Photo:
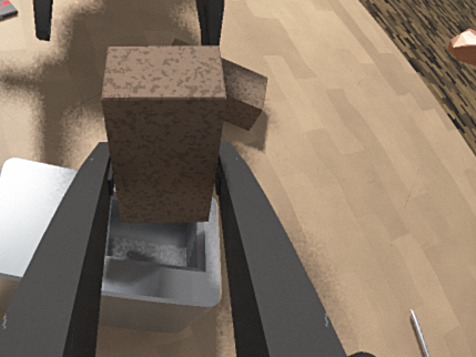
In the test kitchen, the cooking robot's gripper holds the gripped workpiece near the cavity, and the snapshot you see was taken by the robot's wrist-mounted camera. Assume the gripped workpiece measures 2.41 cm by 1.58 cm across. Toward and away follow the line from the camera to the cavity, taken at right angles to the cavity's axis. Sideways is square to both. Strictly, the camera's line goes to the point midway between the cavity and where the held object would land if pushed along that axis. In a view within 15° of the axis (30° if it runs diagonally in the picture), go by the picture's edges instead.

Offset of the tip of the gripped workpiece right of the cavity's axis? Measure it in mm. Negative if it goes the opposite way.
-2.7

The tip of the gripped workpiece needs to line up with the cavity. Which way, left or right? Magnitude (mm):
2.7 mm right

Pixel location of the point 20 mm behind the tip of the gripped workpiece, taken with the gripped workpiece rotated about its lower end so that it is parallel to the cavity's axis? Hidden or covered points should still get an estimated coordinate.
[187, 159]

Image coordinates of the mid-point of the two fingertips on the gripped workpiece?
[164, 147]

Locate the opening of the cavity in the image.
[155, 231]

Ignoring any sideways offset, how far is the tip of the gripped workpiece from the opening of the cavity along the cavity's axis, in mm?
9.7 mm

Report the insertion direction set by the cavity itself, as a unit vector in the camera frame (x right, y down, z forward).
[-0.29, 0.62, 0.73]

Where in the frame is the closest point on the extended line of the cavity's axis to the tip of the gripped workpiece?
[165, 216]

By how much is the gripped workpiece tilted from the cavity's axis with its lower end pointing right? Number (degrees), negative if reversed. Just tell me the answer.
15.0

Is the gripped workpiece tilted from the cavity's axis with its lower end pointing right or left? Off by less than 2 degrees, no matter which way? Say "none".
Right

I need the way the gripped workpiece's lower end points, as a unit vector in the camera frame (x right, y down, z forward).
[0.00, 0.66, 0.75]

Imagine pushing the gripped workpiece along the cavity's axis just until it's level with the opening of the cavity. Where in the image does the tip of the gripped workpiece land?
[155, 214]

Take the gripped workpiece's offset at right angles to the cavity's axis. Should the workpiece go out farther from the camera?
No

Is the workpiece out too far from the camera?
Yes

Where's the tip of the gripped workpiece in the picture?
[164, 198]

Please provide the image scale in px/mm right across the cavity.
3.4

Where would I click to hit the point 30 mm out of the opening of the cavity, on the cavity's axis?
[188, 178]
